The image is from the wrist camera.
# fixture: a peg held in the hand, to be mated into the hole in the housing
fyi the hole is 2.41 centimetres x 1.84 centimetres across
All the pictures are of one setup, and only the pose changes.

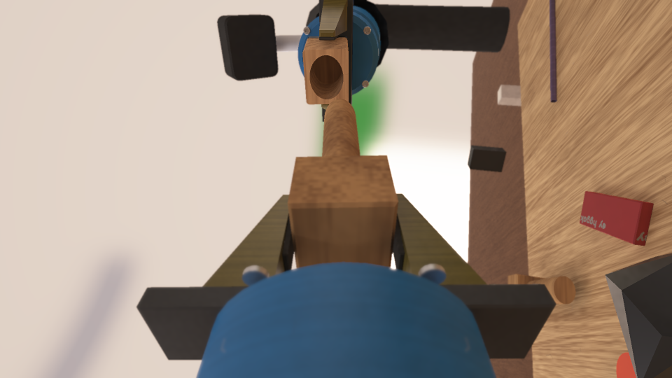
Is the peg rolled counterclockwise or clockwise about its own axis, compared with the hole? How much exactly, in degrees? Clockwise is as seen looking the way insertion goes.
0.0°
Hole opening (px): (326, 78)
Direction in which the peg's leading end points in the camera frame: [0.00, -0.59, 0.81]
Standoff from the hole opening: 29.0 mm

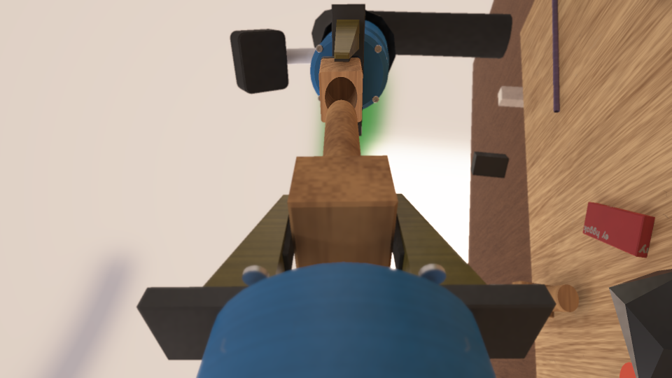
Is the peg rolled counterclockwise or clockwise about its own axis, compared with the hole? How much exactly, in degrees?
0.0°
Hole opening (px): (341, 98)
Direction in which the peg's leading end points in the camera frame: [0.01, -0.59, 0.81]
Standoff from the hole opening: 30.0 mm

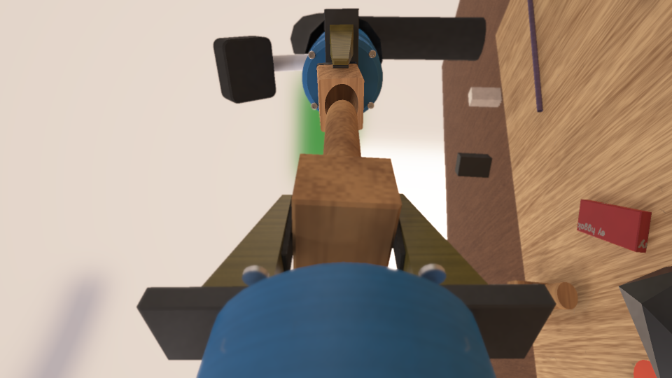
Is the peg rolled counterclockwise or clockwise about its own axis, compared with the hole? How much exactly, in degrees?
Clockwise, 4.5°
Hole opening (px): (341, 105)
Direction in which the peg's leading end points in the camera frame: [0.01, -0.59, 0.81]
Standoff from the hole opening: 19.6 mm
